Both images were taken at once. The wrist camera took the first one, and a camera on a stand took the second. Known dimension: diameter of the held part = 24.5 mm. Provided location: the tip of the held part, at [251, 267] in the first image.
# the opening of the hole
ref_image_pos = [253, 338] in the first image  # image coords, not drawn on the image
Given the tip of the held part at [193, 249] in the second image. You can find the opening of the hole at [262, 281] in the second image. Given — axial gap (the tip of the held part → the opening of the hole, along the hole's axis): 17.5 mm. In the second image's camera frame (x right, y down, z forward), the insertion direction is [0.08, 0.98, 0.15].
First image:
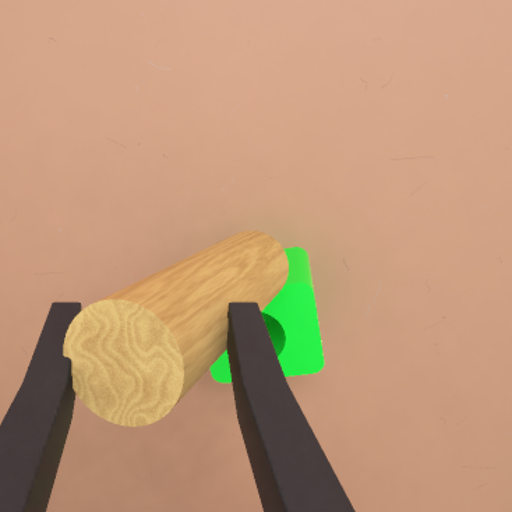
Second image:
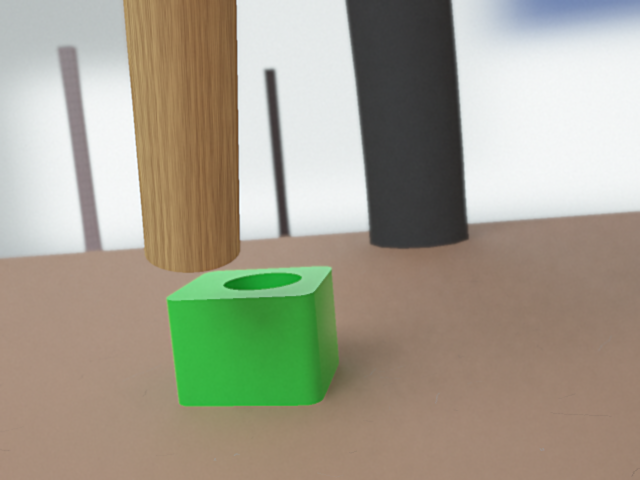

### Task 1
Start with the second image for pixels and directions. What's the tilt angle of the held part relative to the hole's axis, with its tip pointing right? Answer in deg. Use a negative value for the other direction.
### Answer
-4.1
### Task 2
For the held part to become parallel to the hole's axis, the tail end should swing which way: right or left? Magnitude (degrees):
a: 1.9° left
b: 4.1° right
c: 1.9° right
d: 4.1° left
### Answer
d
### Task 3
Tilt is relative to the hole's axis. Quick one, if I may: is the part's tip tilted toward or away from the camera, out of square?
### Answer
Away
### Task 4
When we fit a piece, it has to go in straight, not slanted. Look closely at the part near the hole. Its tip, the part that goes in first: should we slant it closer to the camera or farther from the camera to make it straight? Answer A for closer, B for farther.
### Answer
A
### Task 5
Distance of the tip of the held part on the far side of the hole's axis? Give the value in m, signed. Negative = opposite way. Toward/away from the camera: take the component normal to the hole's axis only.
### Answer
-0.0344
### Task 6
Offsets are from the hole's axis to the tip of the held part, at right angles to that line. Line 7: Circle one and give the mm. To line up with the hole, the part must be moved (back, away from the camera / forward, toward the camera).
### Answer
Back, away from the camera, 34.4 mm
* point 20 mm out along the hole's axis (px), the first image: [251, 368]
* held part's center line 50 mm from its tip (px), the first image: [204, 302]
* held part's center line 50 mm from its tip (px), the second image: [183, 53]
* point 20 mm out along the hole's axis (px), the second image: [256, 218]
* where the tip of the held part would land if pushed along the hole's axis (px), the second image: [200, 314]
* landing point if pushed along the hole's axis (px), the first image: [252, 246]
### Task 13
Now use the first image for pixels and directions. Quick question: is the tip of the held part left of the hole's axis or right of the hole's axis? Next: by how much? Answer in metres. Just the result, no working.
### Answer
left, 0.0018 m
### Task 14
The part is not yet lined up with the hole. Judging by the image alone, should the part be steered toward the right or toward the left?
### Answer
Toward the right
